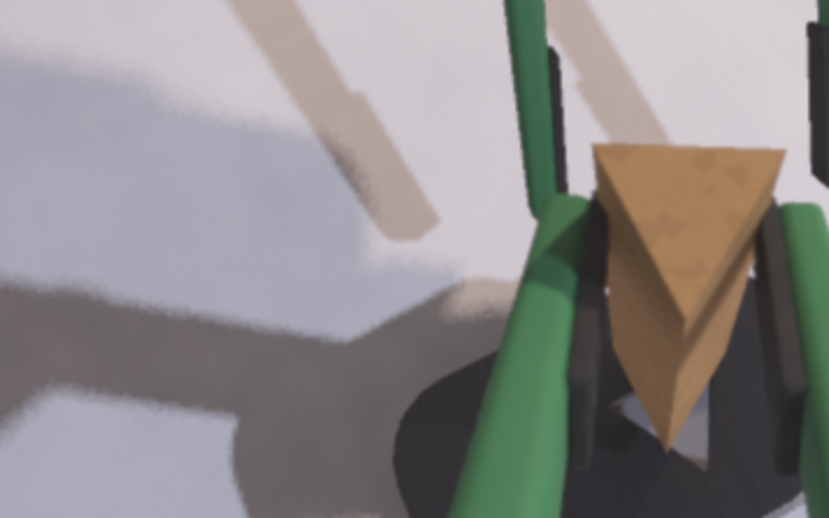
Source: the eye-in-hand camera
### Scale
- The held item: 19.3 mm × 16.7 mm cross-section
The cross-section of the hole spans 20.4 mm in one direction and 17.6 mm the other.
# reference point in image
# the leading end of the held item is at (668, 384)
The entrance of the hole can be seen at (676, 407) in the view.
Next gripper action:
Turn the held item 29° anticlockwise, as seen from its back end. Shift the held item 2 mm to the right and 3 mm toward the bottom of the picture. Then slide it straight in.

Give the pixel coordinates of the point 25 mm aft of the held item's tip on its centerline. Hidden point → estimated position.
(671, 357)

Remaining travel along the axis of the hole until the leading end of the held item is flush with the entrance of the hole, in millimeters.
Unclear when looking along the axis: about 0 to 24 mm. A look from the side would help.

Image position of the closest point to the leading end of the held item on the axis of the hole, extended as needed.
(677, 401)

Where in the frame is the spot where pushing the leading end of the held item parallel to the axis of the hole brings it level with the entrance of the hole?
(667, 390)
